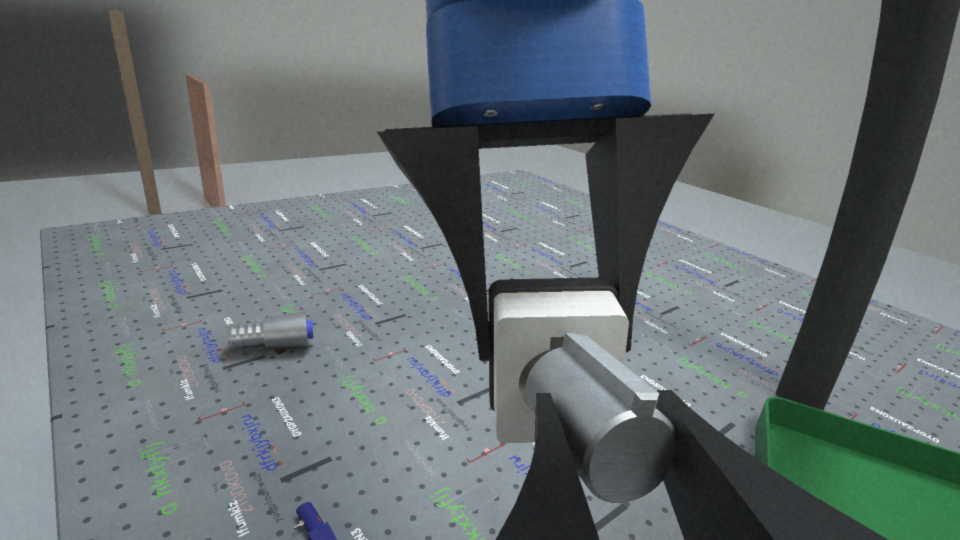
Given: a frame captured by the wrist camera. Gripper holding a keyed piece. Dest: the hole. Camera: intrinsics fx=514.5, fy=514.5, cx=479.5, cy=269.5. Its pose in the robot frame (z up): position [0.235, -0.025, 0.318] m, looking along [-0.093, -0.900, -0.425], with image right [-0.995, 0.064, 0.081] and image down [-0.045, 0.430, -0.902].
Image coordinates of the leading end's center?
(562, 382)
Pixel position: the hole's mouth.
(559, 382)
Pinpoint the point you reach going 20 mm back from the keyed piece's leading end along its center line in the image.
(593, 416)
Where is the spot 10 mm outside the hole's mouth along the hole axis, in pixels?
(564, 403)
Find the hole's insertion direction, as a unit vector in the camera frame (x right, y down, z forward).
[-0.02, -0.40, 0.92]
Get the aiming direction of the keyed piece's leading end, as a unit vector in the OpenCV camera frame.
[-0.27, -0.25, 0.93]
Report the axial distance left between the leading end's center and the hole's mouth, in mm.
4
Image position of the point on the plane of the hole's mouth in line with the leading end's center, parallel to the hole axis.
(560, 375)
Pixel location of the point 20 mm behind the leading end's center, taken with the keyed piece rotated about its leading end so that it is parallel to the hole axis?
(575, 427)
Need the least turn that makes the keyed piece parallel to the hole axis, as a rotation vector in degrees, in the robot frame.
[-10, 1, -14]
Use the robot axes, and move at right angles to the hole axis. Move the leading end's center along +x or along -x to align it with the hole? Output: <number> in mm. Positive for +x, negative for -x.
0
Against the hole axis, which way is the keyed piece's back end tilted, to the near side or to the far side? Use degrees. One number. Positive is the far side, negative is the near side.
-4
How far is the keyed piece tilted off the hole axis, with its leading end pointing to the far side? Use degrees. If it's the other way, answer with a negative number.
4
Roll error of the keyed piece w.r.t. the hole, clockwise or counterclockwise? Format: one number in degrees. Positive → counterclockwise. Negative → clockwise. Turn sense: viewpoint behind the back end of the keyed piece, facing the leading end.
-12
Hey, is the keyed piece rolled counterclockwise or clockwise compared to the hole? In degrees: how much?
12° clockwise
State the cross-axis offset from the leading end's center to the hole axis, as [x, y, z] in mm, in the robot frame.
[0.0, 0.1, -2.6]
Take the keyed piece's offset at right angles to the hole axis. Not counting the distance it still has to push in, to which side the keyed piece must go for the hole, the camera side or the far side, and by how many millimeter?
To the far side, 2 mm.
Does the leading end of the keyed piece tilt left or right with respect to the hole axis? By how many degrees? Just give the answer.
16° left
